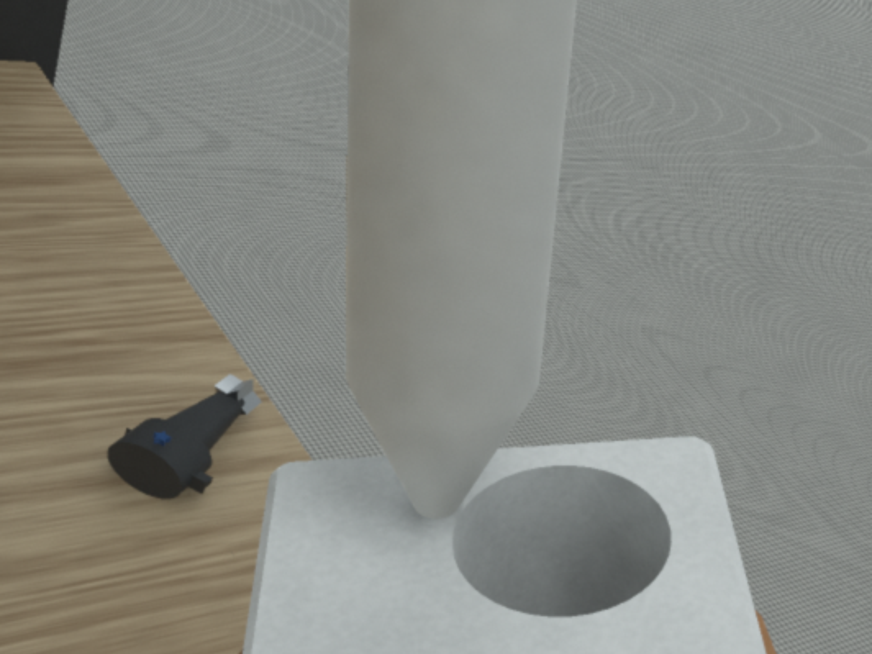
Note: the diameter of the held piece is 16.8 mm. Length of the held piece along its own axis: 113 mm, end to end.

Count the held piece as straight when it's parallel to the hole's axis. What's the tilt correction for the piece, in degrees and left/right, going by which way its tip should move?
6.0° right
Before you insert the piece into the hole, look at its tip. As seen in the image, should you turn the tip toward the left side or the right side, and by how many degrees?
The right side, 6.0 degrees
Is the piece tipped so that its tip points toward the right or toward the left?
Its tip points toward the left.
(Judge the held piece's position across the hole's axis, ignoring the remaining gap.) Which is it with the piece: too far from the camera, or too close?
Too far from the camera, 5 mm.
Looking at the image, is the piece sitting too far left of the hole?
Yes
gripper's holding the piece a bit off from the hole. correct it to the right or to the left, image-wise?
to the right
